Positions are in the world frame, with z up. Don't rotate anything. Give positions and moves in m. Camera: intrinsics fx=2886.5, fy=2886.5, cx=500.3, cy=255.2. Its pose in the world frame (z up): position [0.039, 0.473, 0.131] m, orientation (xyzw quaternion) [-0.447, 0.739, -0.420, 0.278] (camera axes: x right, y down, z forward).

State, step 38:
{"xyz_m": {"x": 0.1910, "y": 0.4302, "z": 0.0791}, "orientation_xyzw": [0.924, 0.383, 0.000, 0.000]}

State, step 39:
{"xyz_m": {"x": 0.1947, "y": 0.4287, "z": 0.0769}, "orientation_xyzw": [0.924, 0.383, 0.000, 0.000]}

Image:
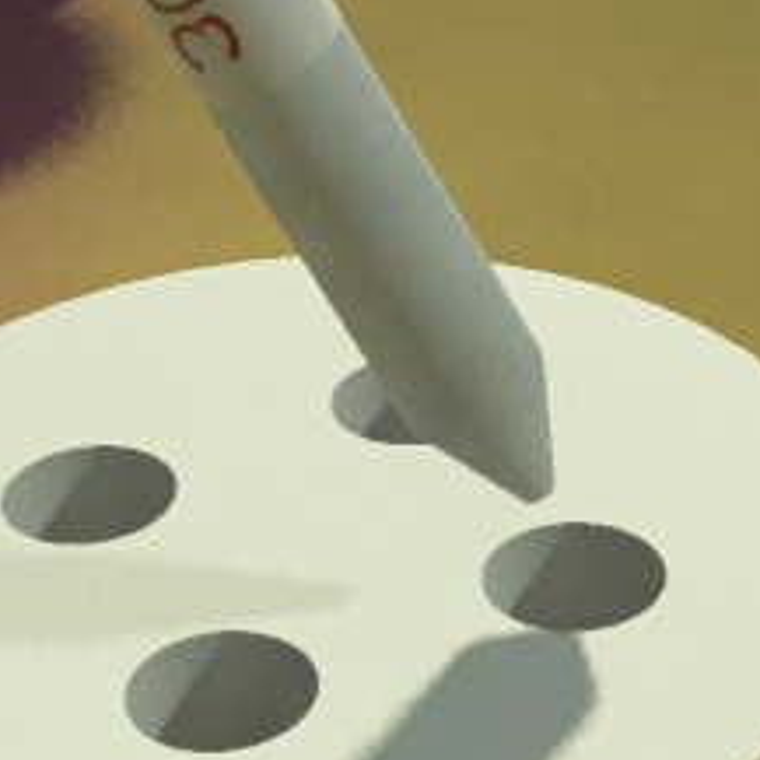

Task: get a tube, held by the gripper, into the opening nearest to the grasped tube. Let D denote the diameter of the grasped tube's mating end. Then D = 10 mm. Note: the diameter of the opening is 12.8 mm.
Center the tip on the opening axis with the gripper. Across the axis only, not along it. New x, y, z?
{"x": 0.1955, "y": 0.4258, "z": 0.0769}
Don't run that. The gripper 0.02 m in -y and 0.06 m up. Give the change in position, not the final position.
{"x": 0.0000, "y": -0.0200, "z": 0.0600}
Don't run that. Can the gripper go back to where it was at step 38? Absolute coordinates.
{"x": 0.1910, "y": 0.4302, "z": 0.0791}
